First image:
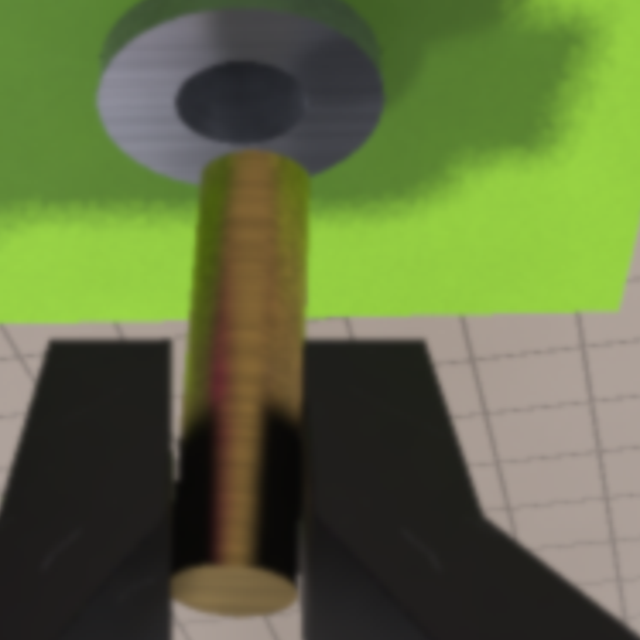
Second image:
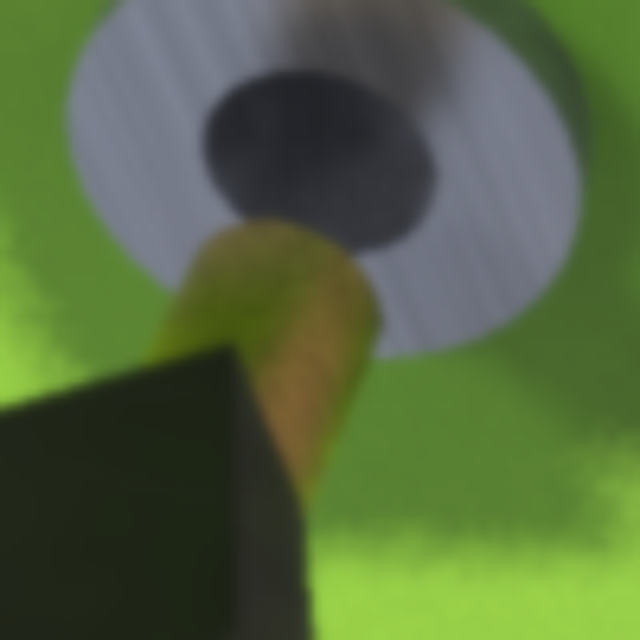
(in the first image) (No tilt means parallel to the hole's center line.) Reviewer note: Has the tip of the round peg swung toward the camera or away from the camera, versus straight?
The tip has swung 3° toward the camera.

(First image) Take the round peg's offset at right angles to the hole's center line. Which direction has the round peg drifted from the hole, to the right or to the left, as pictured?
It has drifted to the right.

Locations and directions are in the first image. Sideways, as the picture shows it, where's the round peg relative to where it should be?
Too far right

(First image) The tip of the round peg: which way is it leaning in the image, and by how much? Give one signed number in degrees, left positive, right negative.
-4°

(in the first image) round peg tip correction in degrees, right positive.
-4
